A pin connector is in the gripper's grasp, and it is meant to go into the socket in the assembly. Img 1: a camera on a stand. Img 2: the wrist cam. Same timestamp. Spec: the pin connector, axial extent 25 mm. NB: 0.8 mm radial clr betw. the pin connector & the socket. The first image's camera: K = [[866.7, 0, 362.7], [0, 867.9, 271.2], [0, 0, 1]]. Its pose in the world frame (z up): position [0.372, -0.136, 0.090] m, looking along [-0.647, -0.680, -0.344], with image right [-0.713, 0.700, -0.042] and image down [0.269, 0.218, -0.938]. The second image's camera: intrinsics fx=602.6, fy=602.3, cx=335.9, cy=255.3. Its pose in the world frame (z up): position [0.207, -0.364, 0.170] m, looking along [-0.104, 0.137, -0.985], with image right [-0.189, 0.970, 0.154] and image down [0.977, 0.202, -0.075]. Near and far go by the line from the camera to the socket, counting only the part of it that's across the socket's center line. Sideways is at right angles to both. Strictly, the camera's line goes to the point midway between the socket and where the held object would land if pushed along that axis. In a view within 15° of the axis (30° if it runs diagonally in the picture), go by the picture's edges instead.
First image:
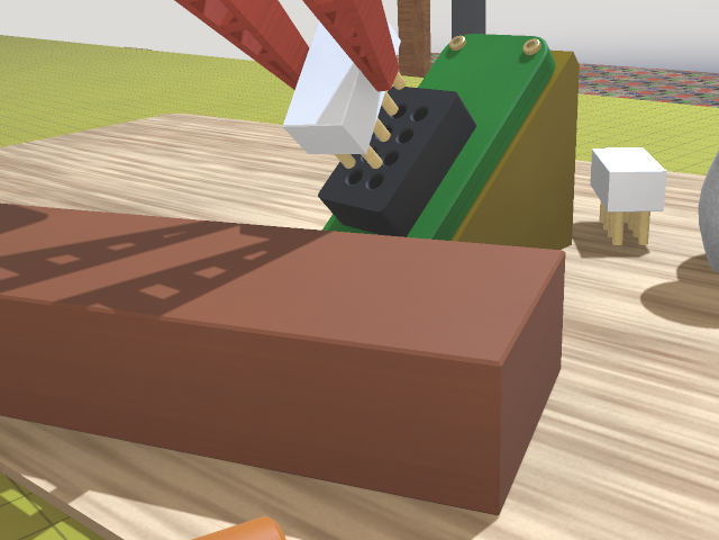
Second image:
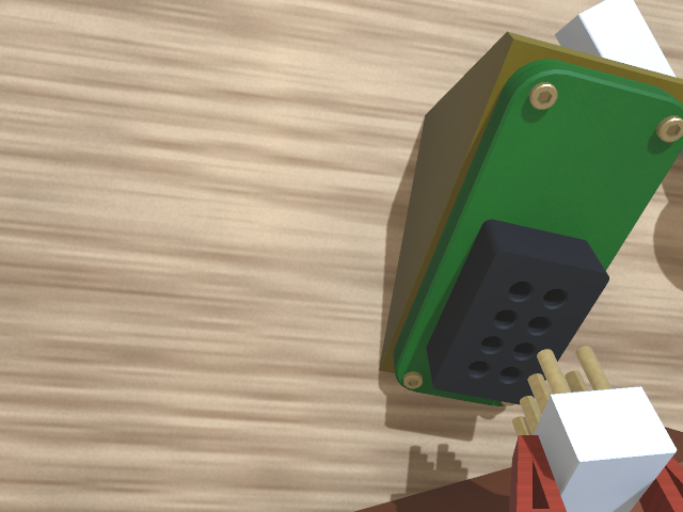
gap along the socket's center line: 12.4 mm
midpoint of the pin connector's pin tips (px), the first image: [375, 123]
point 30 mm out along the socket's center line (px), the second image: [554, 445]
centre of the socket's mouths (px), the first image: [386, 145]
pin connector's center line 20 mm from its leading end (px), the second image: [587, 476]
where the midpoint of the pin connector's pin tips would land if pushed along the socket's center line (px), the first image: [397, 153]
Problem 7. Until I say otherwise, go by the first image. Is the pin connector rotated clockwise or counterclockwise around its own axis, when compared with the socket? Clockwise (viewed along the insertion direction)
counterclockwise
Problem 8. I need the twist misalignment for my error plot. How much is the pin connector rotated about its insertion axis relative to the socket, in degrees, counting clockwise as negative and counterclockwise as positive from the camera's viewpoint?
14°
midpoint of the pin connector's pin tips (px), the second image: [549, 387]
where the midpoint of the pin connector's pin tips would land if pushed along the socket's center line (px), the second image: [533, 347]
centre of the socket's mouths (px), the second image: [515, 335]
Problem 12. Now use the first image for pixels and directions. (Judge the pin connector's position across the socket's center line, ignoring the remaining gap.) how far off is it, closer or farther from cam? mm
closer, 5.9 mm
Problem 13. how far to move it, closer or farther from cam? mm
farther, 5.9 mm
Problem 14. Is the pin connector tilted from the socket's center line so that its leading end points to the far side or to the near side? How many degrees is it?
far side, 10°
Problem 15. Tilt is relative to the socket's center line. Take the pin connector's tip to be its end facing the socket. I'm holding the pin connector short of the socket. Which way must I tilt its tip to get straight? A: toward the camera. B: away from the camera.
A
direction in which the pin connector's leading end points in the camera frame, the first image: [0.44, 0.41, 0.79]
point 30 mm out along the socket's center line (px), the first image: [331, 68]
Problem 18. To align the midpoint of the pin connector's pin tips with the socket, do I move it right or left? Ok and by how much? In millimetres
left, 0.9 mm
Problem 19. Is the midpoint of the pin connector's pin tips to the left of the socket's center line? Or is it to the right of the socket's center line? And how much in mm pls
right, 0.9 mm
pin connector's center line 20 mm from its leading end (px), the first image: [340, 78]
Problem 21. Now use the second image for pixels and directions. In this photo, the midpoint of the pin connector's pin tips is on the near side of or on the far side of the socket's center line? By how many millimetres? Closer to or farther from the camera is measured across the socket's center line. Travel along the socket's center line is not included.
far side, 5.2 mm
